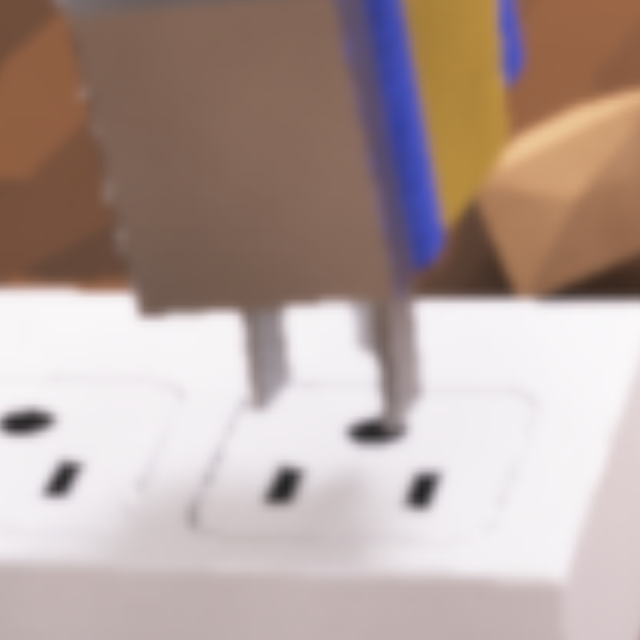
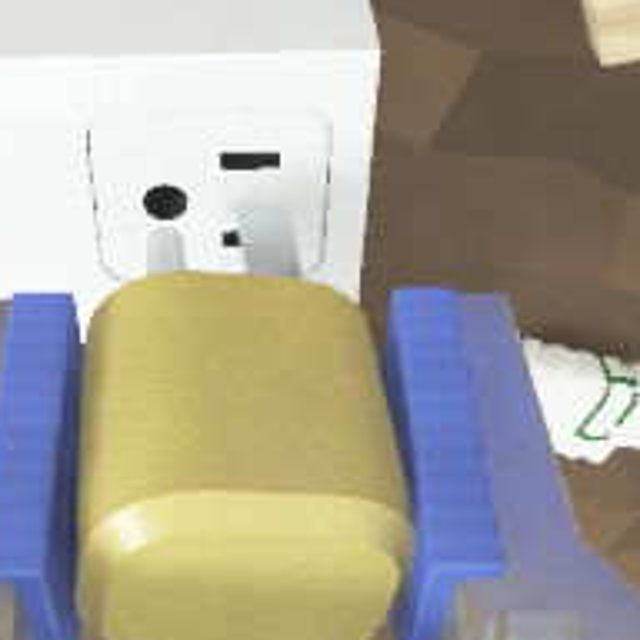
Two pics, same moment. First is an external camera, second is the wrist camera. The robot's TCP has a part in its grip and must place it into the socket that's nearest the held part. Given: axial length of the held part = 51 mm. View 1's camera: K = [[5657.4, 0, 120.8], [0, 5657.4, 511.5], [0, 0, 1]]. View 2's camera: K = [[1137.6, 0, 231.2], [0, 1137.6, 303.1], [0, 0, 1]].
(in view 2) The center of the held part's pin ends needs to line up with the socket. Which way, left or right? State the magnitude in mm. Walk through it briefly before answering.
Tip at (211,242), socket at (210,201)
Gap along the axis ≈ 8.4 mm
Pushed straight in, it lands at (210,201)
Its miss has a component of 0.0 px right
Scale that way ≈ 7.72 px/mm
Offset = 0.0 / 7.72 = 0.0 mm
=> 0.0 mm

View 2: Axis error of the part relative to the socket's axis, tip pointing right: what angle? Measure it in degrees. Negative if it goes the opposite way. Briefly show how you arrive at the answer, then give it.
Tip at (211,242)
50 mm back along its center line: (248,590)
If it were straight, that would be at (220,591)
The difference has a component of 27.8 px right
At about 10.85 px/mm, that's 27.8 / 10.85 = 2.6 mm
Its back end leans asin(2.6 / 50) = 3° that way, so its tip points left
=> -3

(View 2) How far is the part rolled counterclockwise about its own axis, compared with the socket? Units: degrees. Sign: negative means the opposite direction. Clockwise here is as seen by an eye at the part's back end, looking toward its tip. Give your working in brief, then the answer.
Across its tip, its midline runs from (146,237) to (276,248)
Matched to the socket, that would run from (145,246) to (277,239)
So it's rolled about 10° clockwise
=> -10

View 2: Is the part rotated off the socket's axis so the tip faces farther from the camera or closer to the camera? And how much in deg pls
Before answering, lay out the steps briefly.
If it were straight, the part would be seen about 40° from end-on
It's seen about 40° from end-on
Its back end leans 40 - 40 = 0°
=> 0 degrees
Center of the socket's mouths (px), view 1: (364,461)
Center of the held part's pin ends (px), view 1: (358,378)
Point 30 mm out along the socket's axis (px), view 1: (340,159)
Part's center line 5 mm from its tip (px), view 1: (353,330)
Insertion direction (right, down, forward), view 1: [0.09, 0.88, 0.46]
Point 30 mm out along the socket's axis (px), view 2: (214,369)
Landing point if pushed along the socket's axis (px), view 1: (365,461)

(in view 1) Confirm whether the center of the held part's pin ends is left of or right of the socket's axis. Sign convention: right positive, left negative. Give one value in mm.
0.0
